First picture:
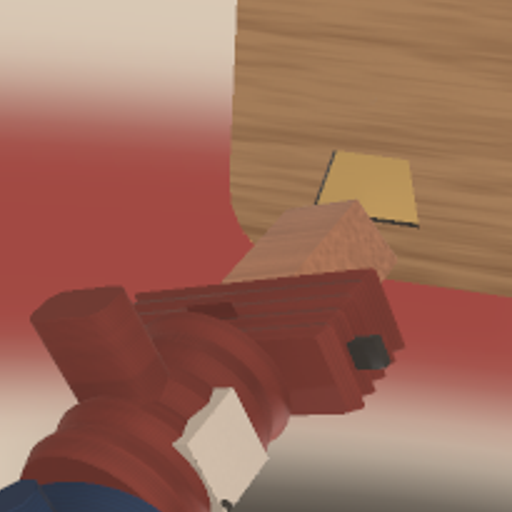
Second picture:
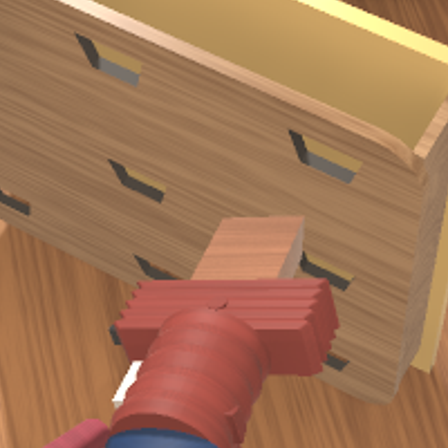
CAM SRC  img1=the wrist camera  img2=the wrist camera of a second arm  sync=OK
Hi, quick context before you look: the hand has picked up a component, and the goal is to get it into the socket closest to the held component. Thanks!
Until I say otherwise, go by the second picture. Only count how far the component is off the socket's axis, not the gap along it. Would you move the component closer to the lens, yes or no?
No

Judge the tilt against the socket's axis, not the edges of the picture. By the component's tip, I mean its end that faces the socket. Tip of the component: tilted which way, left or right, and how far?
5° to the left

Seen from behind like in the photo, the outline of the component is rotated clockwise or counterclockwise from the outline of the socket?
counterclockwise

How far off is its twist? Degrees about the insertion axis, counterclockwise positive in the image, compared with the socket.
+21

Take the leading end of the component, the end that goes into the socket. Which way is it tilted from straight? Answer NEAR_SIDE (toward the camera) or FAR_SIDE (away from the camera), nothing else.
FAR_SIDE

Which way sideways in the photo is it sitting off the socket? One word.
left

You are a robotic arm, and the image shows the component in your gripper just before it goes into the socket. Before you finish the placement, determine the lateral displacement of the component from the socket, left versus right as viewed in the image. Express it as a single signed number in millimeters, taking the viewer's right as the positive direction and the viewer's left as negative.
-1 mm
